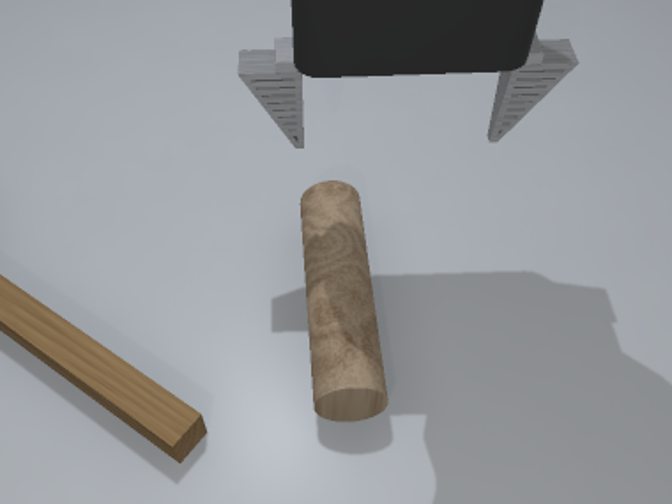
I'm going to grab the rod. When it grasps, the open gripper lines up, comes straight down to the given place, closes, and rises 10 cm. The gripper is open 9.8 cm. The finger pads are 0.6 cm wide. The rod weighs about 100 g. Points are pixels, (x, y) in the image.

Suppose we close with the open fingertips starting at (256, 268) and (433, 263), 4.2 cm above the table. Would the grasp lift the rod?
No.
